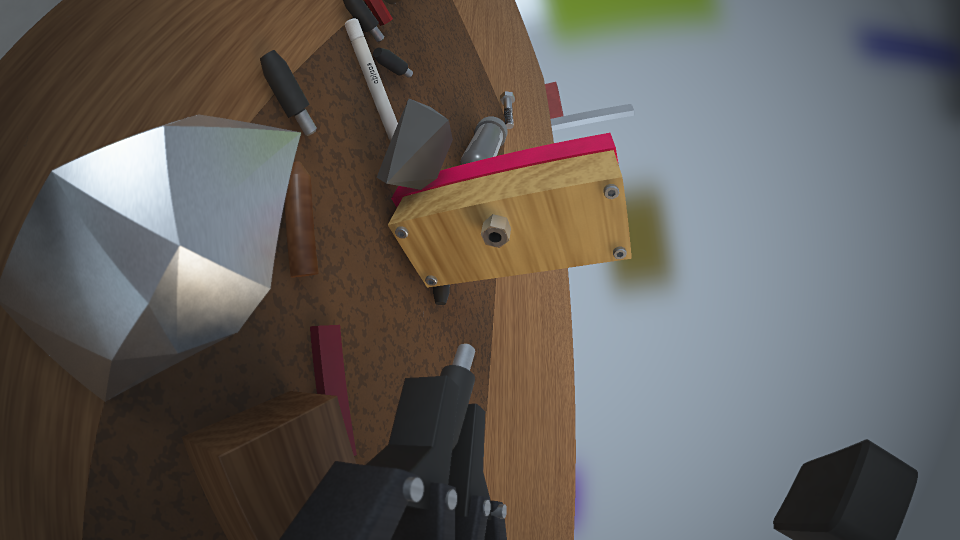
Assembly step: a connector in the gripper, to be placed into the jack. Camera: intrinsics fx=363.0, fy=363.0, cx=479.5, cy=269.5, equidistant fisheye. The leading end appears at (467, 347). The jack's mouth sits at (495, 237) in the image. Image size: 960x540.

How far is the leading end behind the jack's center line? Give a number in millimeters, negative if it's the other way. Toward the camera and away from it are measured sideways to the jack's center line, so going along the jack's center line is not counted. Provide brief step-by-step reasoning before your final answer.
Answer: Leading end at (467, 347), jack at (495, 237)
Gap along the axis ≈ 59.2 mm
Pushed straight in, it lands at (492, 227)
Its miss has a component of 8.9 px toward the viewer
Scale that way ≈ 1.8 px/mm
Offset = 8.9 / 1.8 = 4.9 mm
Answer: -4.9
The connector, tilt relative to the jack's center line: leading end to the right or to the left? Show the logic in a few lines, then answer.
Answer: Leading end at (467, 347)
10 mm back along its center line: (459, 373)
If it were straight, that would be at (461, 375)
The difference has a component of 2.6 px to the left
At about 3.42 px/mm, that's 2.6 / 3.42 = 0.8 mm
Its rear end leans asin(0.8 / 10) = 5° that way, so its leading end points to the right
Answer: right
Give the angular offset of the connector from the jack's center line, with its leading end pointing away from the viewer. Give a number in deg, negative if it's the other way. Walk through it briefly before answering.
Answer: If it were straight, the connector would be seen about 59° from end-on
It's seen about 52° from end-on
Its rear end leans 59 - 52 = 7° toward the viewer, so its leading end points away from the viewer
Answer: 7
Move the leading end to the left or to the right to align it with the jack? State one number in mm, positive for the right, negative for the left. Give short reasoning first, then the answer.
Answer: Leading end at (467, 347), jack at (495, 237)
Gap along the axis ≈ 59.2 mm
Pushed straight in, it lands at (492, 227)
Its miss has a component of 4.5 px to the left
Scale that way ≈ 2.36 px/mm
Offset = 4.5 / 2.36 = 1.9 mm
Answer: 1.9
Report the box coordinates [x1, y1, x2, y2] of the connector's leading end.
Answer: [461, 343, 473, 351]
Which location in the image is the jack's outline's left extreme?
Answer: (488, 235)
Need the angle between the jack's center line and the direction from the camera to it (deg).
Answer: 41°
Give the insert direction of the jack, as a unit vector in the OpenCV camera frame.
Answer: [0.15, -0.71, 0.69]
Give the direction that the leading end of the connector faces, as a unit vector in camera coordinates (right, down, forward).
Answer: [0.21, -0.60, 0.77]
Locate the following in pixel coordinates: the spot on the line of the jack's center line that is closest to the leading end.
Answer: (471, 356)
